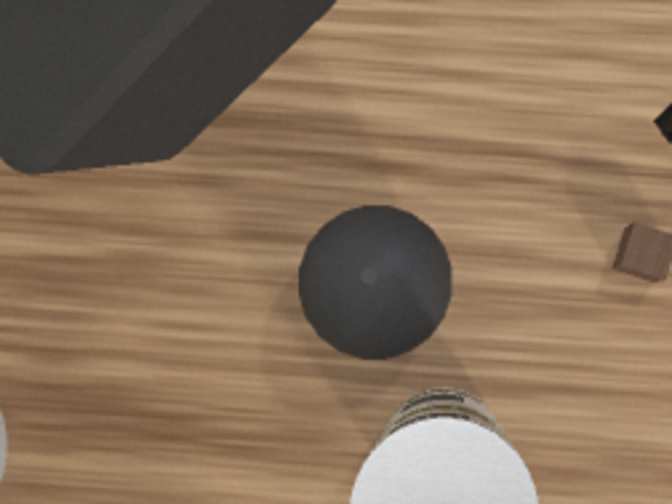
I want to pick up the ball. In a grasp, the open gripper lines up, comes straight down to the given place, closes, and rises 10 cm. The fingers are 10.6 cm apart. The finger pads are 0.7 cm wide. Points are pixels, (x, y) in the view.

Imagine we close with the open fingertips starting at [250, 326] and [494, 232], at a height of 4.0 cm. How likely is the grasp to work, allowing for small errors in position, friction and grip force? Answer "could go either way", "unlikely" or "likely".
likely
